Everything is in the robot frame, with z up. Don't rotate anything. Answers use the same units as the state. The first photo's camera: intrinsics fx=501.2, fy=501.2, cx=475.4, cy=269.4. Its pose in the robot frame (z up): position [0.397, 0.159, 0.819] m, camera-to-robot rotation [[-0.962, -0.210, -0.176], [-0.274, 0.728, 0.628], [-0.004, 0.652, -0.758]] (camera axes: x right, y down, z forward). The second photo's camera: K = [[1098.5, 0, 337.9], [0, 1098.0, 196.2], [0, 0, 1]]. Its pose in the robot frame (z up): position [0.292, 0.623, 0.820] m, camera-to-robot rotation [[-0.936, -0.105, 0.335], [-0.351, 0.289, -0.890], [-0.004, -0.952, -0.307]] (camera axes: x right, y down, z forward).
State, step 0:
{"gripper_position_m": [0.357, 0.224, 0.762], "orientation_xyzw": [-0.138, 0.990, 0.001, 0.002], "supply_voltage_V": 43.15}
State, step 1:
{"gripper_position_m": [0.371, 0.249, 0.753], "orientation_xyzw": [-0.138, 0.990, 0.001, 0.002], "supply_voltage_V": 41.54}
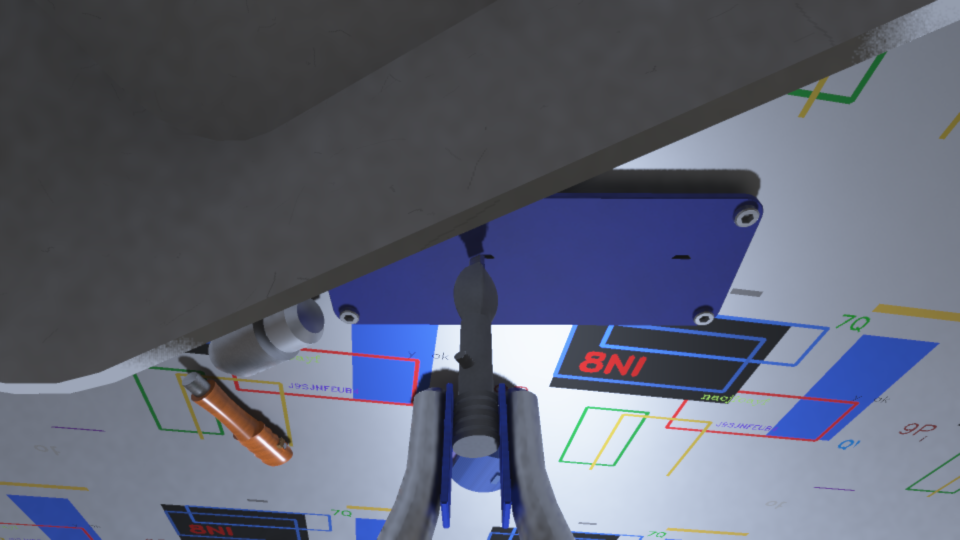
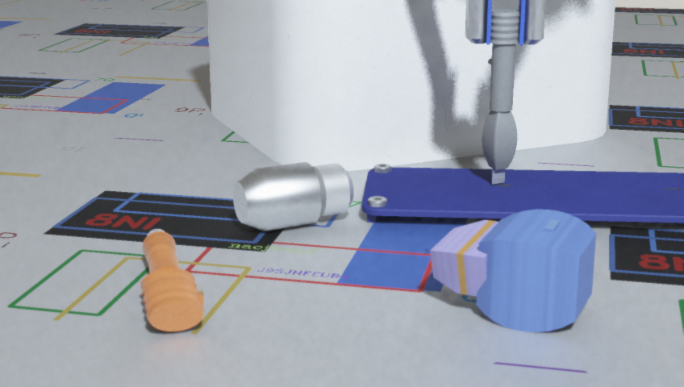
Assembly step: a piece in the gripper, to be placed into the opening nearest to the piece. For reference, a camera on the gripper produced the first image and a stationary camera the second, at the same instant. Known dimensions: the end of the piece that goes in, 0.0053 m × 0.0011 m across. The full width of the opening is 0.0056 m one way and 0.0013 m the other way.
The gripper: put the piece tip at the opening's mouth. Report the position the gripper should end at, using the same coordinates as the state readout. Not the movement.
[0.368, 0.248, 0.752]
